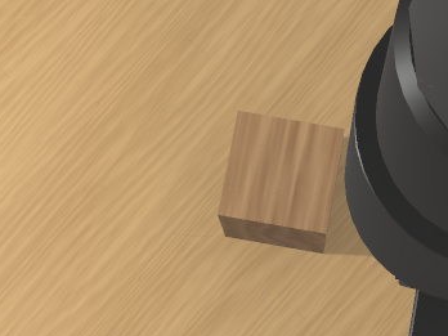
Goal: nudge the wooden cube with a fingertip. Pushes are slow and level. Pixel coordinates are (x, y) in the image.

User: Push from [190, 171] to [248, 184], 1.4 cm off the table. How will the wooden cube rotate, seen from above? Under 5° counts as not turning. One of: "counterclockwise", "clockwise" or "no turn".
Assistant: no turn
